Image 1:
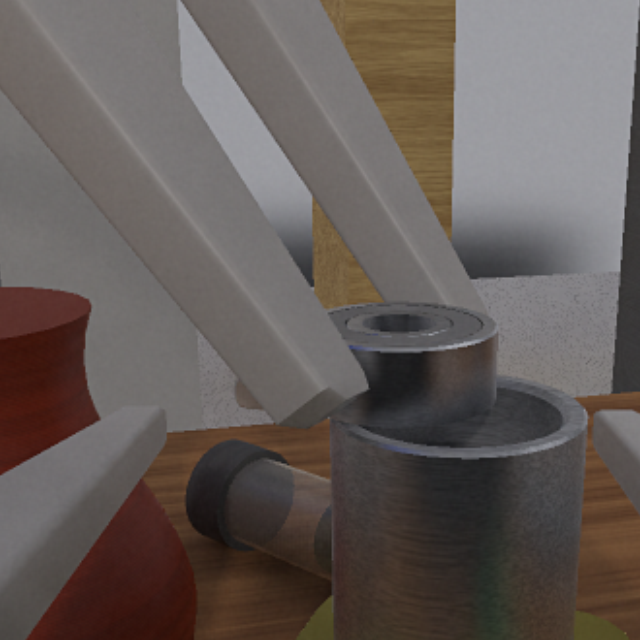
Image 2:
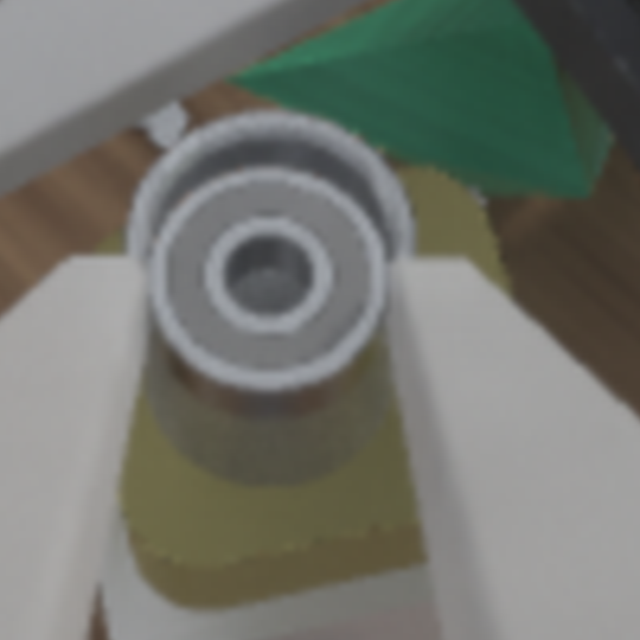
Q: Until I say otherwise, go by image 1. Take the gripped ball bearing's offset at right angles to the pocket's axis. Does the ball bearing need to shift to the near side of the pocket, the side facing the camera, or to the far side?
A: near
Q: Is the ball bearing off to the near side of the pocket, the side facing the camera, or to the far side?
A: far
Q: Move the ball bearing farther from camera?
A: No
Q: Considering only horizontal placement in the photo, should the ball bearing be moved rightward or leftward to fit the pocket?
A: It should be moved rightward.
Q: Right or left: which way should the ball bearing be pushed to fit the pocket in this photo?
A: It should be pushed to the right.
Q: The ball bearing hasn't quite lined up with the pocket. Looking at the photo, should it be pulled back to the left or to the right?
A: It should be pulled back to the right.
